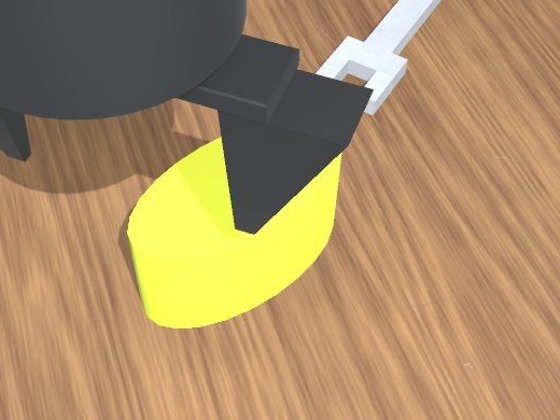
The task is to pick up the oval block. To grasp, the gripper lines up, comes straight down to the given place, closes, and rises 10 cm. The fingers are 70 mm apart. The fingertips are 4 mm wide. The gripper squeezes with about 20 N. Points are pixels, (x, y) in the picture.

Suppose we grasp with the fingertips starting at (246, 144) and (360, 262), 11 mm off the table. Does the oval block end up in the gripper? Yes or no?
Yes
